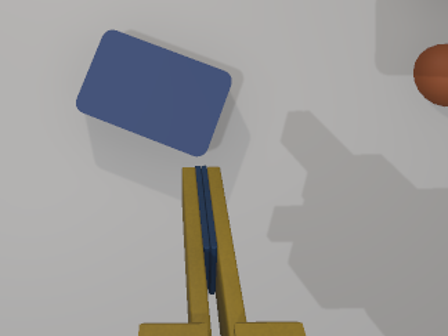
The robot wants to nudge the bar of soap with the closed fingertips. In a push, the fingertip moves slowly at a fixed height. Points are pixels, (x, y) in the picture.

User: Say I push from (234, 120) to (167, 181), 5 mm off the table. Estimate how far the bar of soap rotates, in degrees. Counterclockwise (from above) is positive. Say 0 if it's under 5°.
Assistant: -21
